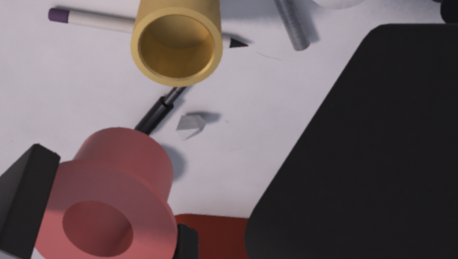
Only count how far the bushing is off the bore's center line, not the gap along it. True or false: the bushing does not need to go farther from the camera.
True

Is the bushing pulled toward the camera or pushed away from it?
pushed

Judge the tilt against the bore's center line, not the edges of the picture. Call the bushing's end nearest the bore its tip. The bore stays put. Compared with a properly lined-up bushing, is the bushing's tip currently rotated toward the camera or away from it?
The tip is rotated 8° away from the camera.

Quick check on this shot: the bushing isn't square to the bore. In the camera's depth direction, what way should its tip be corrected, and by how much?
Toward the camera, 8°

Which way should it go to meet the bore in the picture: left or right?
Right

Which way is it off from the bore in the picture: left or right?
Left

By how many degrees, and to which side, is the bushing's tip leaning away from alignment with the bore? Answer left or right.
9 degrees, right

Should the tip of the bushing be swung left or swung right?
It should be swung left.

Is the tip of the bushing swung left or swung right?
It's swung right.
